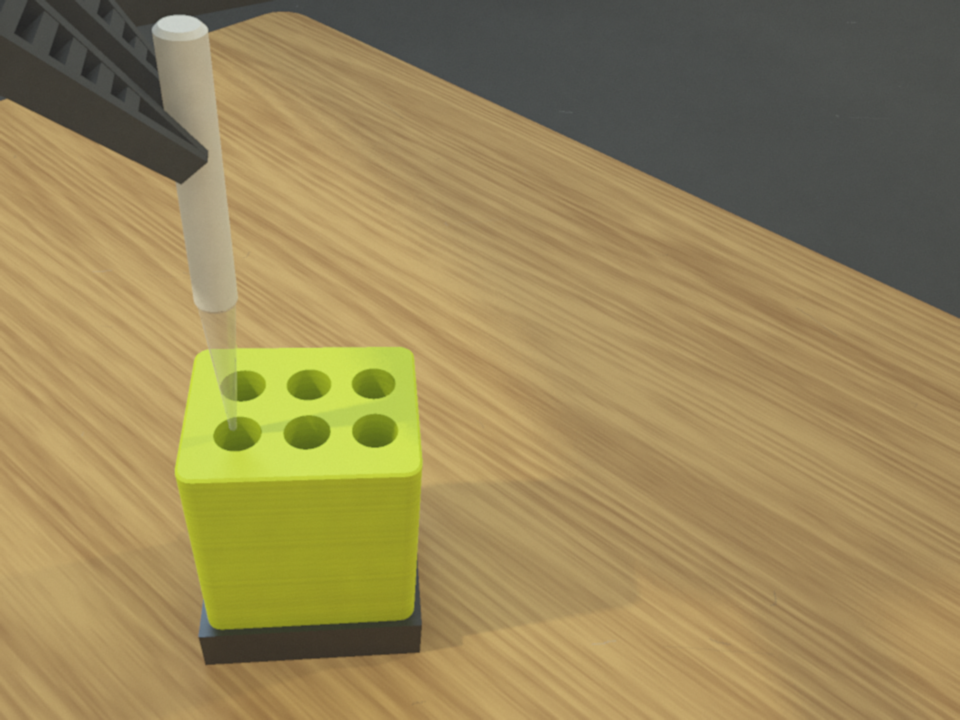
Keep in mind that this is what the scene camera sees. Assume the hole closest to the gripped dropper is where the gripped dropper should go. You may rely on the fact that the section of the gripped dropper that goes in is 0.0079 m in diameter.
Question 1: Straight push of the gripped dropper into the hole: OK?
Yes. It's lined up and straight, so guide it straight in.

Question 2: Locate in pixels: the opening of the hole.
(237, 433)

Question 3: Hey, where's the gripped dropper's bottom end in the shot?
(233, 428)

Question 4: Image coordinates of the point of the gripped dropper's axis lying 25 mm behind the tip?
(222, 349)

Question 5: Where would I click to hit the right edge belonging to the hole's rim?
(261, 429)

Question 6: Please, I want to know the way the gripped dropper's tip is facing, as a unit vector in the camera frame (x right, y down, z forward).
[-0.09, 0.73, 0.68]

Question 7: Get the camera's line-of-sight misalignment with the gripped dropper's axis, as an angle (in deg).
43

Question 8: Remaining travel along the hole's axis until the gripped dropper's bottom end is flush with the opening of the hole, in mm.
1.9 mm

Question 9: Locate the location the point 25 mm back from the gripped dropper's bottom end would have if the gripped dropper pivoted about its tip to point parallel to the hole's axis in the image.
(221, 350)

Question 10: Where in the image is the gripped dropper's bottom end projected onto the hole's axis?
(236, 428)

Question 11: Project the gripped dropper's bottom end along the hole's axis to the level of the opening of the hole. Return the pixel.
(234, 433)

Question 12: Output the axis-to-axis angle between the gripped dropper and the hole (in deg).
1
